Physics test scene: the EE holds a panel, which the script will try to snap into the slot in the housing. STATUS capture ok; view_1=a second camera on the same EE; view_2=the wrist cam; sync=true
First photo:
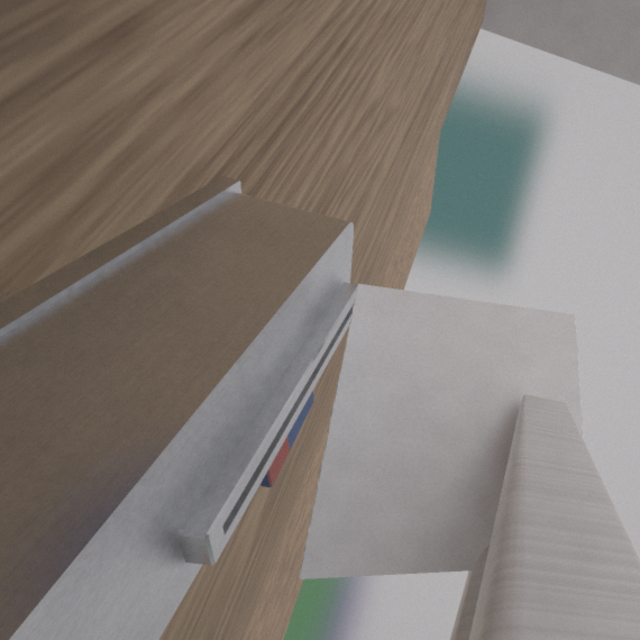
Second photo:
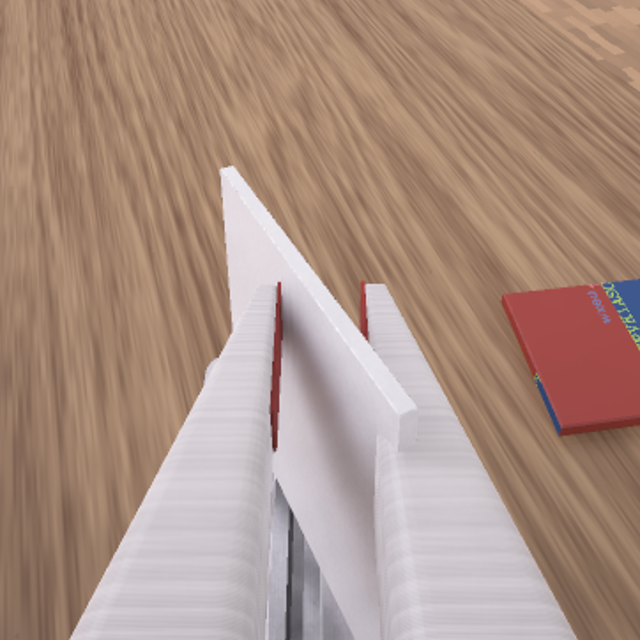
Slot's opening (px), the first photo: [306, 387]
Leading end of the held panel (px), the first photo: [332, 410]
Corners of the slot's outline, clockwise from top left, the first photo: [354, 301], [354, 309], [224, 535], [222, 526]
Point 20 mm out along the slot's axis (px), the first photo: [393, 404]
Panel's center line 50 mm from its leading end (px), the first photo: [536, 422]
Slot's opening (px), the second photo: [296, 516]
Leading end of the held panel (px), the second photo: [303, 517]
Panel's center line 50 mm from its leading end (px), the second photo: [298, 322]
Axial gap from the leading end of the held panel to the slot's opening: 7.3 mm
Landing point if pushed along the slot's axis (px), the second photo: [303, 535]
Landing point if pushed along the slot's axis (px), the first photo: [299, 404]

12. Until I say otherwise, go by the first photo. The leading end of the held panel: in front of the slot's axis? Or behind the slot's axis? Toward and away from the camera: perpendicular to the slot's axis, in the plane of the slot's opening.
In front

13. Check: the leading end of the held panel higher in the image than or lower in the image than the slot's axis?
Lower

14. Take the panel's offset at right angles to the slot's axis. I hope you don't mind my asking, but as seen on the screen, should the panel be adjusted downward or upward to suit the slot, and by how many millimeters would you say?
Upward, 3.8 mm

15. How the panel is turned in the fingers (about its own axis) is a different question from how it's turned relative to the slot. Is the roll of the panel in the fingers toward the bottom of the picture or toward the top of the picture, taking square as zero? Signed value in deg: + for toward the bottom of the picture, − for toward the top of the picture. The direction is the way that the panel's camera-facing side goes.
26.1

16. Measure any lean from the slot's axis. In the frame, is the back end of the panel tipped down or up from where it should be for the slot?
up

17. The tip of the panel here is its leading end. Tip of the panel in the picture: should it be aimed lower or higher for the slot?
higher

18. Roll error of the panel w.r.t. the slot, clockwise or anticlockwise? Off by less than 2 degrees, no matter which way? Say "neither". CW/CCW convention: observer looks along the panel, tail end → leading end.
Anticlockwise

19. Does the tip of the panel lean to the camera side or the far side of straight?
It leans to the camera side, by 5.7°.

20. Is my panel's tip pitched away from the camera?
No.

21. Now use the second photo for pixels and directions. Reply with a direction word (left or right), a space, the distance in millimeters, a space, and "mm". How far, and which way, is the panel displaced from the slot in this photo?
right 1.3 mm

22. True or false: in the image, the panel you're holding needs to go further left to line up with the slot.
True
